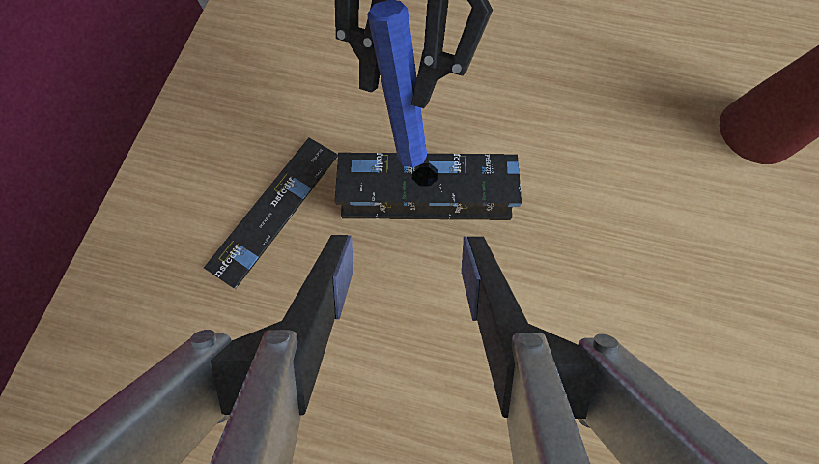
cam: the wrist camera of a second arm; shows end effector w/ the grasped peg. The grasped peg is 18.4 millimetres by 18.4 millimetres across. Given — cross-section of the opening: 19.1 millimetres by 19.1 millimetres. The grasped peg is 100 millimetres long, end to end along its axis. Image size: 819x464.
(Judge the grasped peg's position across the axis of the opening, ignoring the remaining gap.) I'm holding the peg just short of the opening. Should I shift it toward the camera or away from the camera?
I should shift it away from the camera.
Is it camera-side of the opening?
Yes.
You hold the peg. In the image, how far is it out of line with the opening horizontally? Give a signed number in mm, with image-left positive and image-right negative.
+9.1 mm
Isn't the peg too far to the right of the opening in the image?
No
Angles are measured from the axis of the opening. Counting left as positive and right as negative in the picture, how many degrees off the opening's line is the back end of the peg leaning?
8°
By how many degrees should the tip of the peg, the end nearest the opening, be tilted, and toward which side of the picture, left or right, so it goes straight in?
8° to the left
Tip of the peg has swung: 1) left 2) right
2
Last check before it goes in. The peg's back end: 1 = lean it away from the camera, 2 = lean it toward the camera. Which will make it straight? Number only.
2
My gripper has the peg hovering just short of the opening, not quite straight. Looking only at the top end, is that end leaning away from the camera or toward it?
Away from the camera.
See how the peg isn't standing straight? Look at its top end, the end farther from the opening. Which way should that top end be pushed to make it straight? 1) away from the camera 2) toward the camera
2
